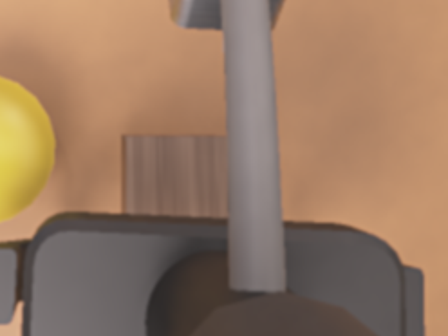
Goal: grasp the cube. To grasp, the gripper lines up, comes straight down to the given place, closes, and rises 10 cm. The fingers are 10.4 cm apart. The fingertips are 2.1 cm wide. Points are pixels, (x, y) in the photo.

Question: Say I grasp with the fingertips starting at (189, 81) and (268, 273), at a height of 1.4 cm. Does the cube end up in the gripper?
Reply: No.
